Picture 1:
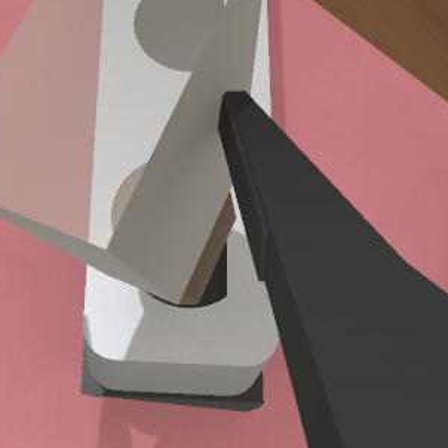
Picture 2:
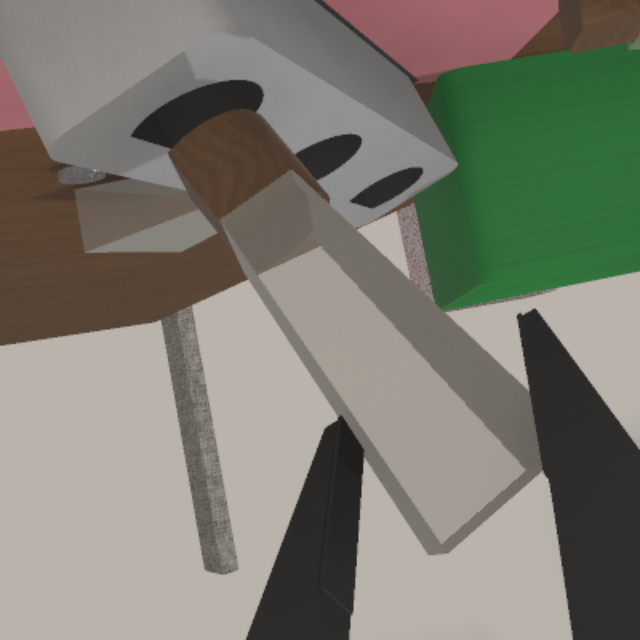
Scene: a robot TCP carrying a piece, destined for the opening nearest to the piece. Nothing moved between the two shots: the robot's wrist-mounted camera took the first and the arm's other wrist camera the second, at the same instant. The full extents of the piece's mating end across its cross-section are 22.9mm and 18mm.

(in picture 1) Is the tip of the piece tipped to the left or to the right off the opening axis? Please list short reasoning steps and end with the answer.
Tip at (187, 250)
50 mm back along its center line: (144, 137)
If it were straight, that would be at (210, 138)
The difference has a component of 65.1 px to the left
At about 6.76 px/mm, that's 65.1 / 6.76 = 9.6 mm
Its back end leans asin(9.6 / 50) = 11° that way, so its tip points to the right
Answer: Right
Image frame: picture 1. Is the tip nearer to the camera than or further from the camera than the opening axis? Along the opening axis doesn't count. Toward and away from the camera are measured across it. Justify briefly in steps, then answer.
Picture 1: tip at (187, 250), opening at (187, 246)
Picture 2: tip at (208, 153), opening at (197, 122)
Let g be the gap along the axis, d the offset away from picture 1's camera, and s the offset to the right in picture 1
s ≈ 0.3 mm
In picture 1 it looks -0.7 mm out along the axis: 0.34 g + 0.94 d = -0.7
In picture 2 it looks 5.6 mm out along the axis: 0.92 g + 0.38 d + 0.07 s = 5.6
Solving: g = 7.5 mm, d = -3.5 mm
Answer: Nearer
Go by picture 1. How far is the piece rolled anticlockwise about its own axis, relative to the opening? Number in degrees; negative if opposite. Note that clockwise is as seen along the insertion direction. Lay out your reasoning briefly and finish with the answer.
Across its tip, its midline runs from (149, 235) to (227, 265)
Matched to the opening, that would run from (145, 251) to (231, 249)
So it's rolled about 23° clockwise
Answer: -23
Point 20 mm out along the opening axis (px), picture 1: (194, 210)
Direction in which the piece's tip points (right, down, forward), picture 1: [0.21, 0.45, 0.87]
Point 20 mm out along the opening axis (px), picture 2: (247, 217)
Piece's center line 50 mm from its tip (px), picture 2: (387, 373)
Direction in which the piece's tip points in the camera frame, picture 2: [-0.64, -0.75, 0.19]
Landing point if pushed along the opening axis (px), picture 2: (189, 117)
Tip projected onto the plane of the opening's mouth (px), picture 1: (185, 262)
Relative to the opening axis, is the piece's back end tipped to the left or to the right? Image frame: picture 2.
Right
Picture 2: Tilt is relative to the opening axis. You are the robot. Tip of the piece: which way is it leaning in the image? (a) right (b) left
b
